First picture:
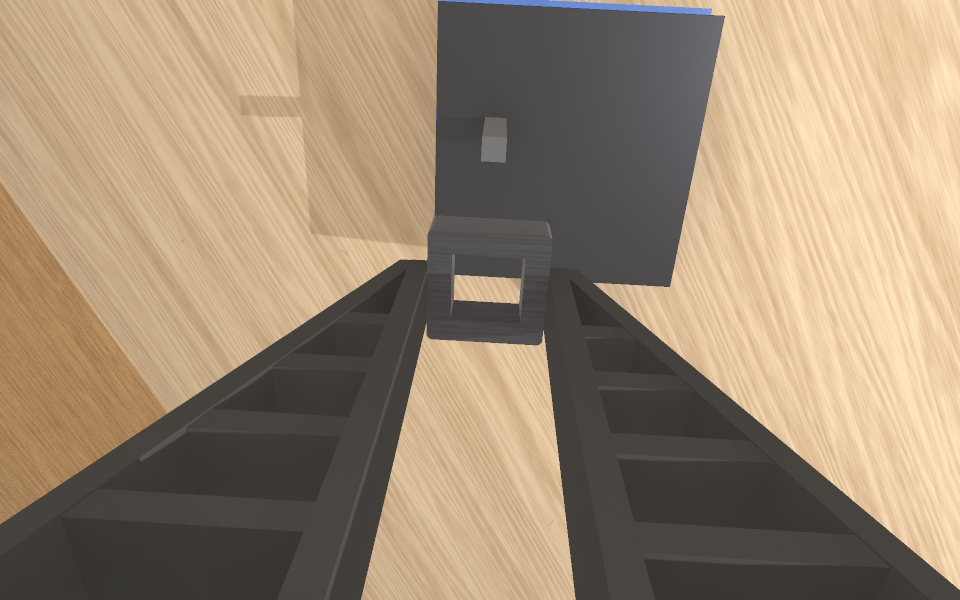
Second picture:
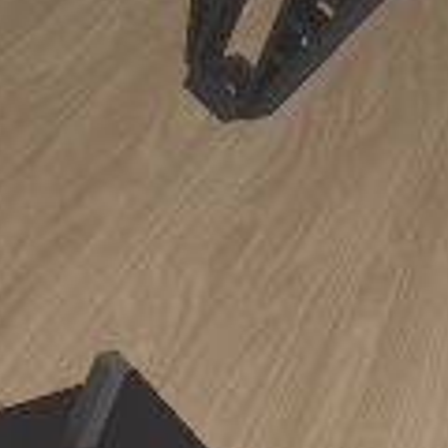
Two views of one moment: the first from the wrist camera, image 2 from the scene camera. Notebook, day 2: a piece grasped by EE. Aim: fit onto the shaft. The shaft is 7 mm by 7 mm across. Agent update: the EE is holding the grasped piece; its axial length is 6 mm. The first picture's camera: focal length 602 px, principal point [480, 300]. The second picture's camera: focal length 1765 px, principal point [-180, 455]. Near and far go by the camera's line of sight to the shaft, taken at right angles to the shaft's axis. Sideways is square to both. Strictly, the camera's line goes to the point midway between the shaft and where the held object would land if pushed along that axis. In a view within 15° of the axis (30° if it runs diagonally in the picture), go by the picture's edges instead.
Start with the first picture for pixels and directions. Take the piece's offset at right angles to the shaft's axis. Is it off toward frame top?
Yes
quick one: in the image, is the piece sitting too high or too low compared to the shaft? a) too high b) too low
a
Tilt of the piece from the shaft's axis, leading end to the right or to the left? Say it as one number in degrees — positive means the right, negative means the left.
0
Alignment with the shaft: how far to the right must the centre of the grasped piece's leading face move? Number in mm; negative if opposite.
-0.3
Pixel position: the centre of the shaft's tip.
[493, 149]
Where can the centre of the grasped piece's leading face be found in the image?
[488, 271]
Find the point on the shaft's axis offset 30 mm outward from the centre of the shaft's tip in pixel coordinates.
[492, 176]
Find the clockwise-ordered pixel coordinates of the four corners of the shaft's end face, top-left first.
[482, 136], [507, 137], [505, 162], [481, 161]
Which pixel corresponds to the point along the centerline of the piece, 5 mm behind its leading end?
[487, 285]
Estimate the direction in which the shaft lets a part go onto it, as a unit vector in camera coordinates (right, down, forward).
[0.03, -0.43, 0.90]
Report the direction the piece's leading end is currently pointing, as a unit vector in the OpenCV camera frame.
[0.03, -0.43, 0.90]
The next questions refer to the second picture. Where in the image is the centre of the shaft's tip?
[113, 359]
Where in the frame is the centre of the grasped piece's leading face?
[226, 99]
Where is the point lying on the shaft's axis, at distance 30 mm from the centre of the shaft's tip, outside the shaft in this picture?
[147, 279]
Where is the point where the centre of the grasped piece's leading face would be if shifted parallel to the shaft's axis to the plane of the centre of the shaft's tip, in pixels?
[115, 359]
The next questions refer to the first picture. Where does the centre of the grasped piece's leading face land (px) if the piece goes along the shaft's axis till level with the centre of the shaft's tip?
[494, 146]
